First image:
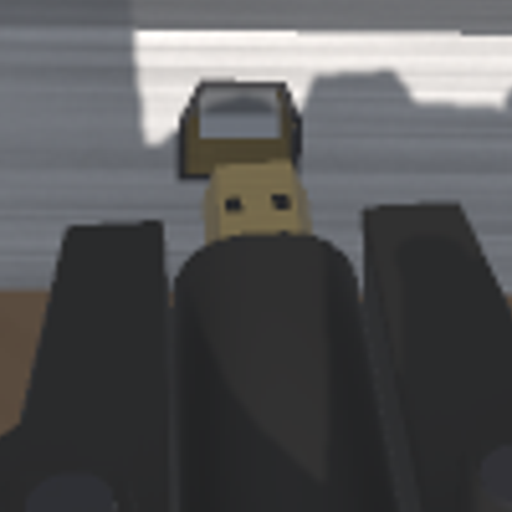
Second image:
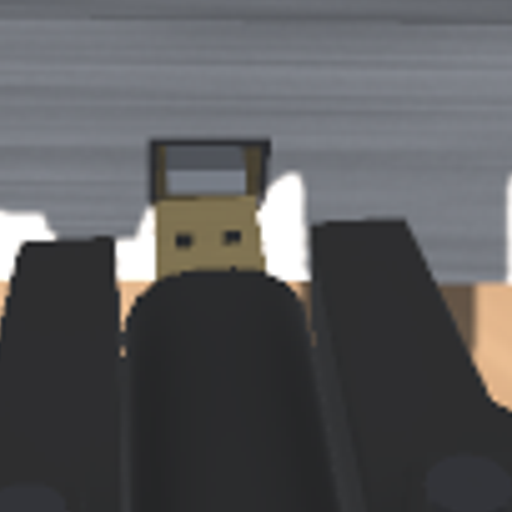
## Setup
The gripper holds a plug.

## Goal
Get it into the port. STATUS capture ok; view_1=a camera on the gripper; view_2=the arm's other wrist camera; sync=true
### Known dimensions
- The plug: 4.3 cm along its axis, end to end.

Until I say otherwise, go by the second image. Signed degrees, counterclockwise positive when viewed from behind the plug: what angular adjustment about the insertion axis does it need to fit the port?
-5
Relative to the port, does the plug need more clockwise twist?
Yes.
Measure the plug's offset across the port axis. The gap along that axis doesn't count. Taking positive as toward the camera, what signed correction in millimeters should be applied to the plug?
-1 mm
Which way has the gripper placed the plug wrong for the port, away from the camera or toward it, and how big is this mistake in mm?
Toward the camera, 1 mm.
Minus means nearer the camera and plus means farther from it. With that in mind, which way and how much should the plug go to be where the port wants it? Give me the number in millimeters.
+1 mm
